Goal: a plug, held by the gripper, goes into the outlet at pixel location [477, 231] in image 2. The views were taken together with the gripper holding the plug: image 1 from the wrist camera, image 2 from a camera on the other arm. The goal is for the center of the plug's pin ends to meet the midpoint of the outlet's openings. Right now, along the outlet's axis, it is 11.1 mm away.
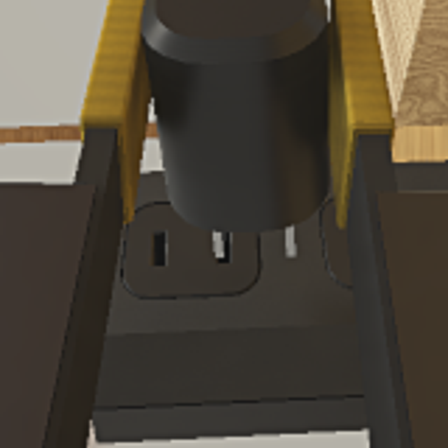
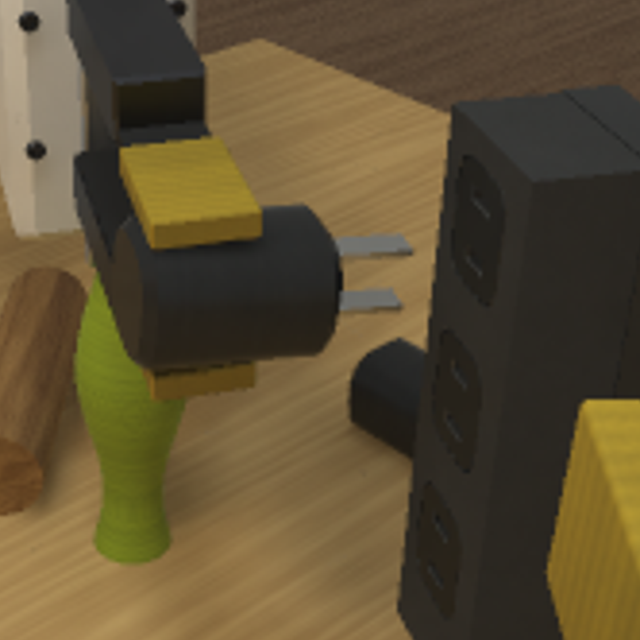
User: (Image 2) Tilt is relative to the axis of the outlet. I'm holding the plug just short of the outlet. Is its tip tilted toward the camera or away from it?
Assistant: Away from the camera.
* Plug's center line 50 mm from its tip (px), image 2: (160, 290)
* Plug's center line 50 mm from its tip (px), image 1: (236, 25)
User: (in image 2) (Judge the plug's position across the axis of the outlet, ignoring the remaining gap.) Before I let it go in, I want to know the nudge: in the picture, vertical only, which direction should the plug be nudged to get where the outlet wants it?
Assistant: Up
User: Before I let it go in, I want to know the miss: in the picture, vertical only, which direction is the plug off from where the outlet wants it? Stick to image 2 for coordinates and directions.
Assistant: Down
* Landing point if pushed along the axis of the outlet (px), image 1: (255, 280)
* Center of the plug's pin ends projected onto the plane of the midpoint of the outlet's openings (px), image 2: (454, 266)
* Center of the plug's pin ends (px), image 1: (255, 242)
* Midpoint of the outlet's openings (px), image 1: (191, 246)
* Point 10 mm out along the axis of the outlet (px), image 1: (189, 212)
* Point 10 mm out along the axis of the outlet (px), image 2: (428, 236)
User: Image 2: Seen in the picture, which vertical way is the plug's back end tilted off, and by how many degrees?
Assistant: Up, 2.0°
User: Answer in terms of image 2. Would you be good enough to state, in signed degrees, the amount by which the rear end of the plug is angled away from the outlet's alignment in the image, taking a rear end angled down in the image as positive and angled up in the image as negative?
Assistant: -2.0°
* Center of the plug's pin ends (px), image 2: (403, 272)
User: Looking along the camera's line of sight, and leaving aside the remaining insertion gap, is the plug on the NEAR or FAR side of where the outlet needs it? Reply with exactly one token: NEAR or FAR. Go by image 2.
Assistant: FAR
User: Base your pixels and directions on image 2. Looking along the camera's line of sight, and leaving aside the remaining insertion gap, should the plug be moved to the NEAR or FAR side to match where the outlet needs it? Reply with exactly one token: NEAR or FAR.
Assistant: NEAR
